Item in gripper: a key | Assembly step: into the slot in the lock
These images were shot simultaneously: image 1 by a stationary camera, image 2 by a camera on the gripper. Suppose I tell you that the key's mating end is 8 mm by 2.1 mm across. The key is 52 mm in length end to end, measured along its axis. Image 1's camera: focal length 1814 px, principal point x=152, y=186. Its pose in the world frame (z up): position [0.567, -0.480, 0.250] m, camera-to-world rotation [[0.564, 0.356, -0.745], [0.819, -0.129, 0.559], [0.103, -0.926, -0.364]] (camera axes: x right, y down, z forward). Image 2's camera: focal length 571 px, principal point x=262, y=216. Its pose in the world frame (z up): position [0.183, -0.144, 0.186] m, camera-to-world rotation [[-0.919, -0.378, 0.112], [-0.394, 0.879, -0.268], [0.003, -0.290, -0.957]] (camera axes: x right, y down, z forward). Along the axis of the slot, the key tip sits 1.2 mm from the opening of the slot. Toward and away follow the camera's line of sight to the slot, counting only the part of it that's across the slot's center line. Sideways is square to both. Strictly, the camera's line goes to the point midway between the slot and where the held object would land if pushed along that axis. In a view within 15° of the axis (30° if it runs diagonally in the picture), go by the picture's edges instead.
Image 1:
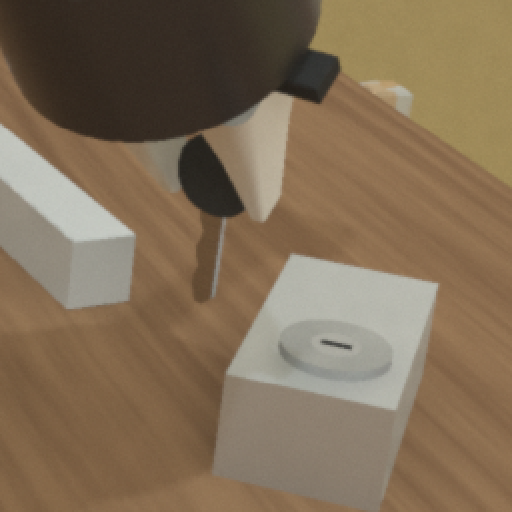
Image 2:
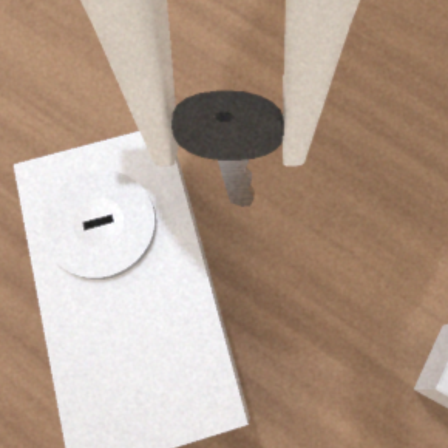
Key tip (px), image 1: x=199, y=300
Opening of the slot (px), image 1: x=336, y=344
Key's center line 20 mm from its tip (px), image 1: x=208, y=239
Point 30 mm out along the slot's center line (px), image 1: x=352, y=244
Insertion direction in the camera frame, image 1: [-0.10, 0.93, 0.36]
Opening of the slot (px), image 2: x=98, y=222
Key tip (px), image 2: x=245, y=203
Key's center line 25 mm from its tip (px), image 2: x=236, y=161
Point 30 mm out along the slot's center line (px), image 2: x=62, y=185
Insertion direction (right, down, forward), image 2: [0.00, 0.29, 0.96]
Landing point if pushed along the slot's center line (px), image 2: x=245, y=204
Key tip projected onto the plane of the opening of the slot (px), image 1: x=199, y=304
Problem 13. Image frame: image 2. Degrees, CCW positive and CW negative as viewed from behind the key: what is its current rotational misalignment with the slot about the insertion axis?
-17°
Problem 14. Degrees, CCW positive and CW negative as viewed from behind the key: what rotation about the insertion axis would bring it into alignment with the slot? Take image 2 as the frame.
17°
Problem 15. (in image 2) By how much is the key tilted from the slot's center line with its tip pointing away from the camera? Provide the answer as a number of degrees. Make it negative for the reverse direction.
-6
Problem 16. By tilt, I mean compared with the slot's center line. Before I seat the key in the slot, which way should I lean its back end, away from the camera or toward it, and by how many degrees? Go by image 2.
Toward the camera, by 6 degrees.
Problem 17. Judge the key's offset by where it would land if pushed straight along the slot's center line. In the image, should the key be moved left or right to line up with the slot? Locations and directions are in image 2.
Left
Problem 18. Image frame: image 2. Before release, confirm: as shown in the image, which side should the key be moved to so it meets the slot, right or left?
Left
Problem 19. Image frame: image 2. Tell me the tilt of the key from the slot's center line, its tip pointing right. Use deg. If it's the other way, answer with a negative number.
+1
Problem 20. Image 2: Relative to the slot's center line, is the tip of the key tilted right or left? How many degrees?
Right, 1°
